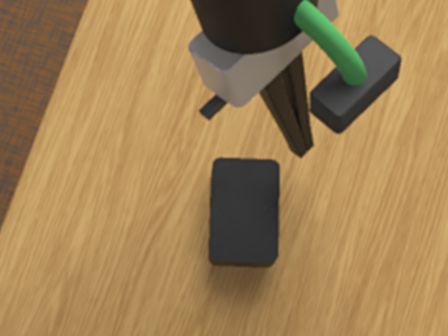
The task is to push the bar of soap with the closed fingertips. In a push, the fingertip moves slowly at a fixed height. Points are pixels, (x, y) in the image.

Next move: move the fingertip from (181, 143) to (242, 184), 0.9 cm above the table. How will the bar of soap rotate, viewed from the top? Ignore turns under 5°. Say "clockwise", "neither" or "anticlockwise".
clockwise
